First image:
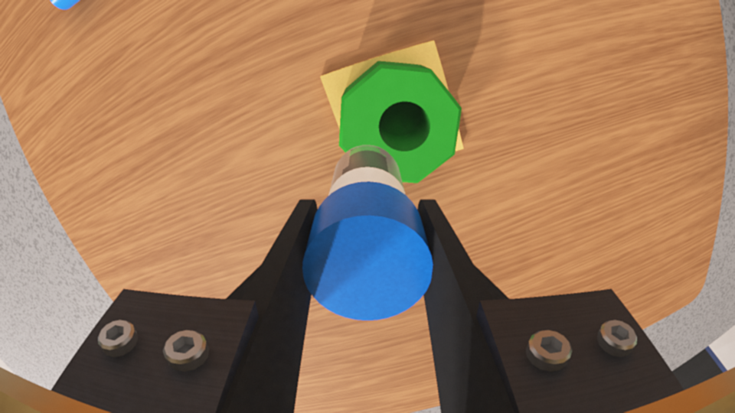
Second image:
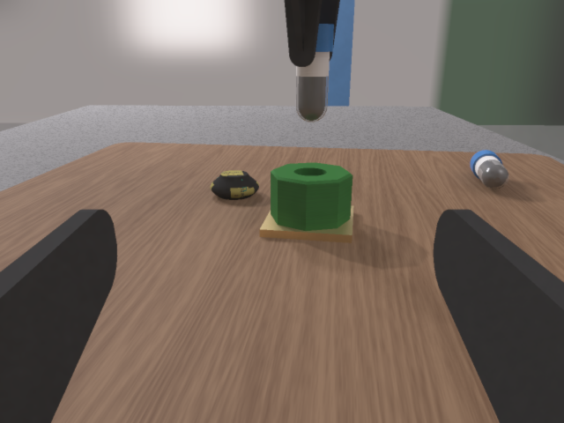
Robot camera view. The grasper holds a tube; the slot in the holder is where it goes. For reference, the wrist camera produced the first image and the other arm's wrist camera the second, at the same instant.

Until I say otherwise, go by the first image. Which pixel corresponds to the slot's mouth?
(404, 126)
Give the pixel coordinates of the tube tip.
(366, 167)
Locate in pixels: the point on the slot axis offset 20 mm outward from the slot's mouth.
(411, 141)
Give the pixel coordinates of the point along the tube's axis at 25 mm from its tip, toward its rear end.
(367, 202)
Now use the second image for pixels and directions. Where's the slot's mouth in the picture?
(310, 171)
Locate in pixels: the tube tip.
(311, 121)
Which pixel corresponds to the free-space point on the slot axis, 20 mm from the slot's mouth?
(311, 137)
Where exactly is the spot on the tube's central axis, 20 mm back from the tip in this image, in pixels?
(312, 86)
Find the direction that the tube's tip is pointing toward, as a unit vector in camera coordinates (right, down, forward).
[0.00, 0.94, 0.35]
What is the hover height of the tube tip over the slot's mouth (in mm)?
26.3 mm
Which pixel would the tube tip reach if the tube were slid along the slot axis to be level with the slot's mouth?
(310, 165)
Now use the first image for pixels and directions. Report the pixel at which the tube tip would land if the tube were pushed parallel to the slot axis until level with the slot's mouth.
(366, 143)
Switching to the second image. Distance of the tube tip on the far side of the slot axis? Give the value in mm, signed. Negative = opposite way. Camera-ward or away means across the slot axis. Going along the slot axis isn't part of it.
15.1
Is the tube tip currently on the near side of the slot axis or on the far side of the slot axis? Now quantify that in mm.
far side, 15.1 mm
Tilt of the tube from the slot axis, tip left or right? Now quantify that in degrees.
0°
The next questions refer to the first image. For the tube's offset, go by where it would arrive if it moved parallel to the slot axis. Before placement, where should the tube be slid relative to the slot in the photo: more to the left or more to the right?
It should be slid more to the right.
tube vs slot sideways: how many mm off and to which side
13.7 mm, left
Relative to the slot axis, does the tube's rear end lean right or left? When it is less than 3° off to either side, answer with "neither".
neither
